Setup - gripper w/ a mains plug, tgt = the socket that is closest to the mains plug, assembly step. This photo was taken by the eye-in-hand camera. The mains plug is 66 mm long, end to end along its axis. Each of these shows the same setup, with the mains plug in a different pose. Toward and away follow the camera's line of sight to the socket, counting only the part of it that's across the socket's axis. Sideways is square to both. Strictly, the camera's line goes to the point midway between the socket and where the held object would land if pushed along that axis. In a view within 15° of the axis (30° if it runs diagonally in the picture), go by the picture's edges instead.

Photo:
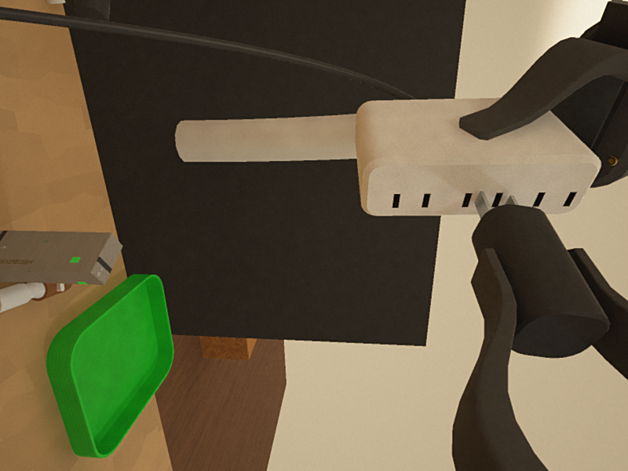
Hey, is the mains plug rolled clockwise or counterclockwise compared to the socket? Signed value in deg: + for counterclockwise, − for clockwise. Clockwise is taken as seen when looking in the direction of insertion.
-9
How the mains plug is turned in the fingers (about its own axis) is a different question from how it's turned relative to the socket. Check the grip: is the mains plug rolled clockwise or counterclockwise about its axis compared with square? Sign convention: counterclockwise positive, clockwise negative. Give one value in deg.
-9
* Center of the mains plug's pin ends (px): (493, 198)
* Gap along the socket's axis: 0.5 mm

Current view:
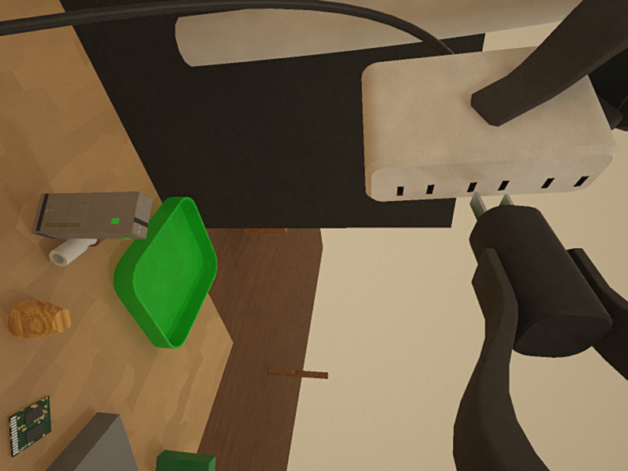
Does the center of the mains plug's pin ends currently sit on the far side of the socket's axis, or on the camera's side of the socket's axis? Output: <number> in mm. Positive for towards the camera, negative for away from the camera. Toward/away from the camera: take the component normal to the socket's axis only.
-2.0
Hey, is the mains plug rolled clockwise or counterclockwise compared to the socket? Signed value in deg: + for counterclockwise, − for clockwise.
-12
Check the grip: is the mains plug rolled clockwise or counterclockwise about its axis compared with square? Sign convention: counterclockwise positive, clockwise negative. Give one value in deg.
-6
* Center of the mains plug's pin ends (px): (488, 198)
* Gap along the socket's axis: 4.8 mm

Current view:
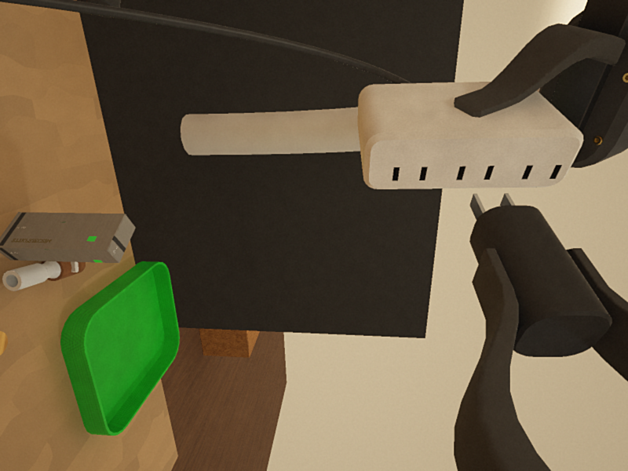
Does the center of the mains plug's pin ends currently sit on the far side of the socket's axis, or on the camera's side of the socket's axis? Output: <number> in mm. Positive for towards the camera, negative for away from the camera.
0.0
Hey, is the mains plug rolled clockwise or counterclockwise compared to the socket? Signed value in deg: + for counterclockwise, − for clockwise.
0
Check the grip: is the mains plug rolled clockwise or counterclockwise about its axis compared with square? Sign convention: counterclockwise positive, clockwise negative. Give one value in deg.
0
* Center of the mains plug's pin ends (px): (488, 198)
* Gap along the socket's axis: 19.5 mm
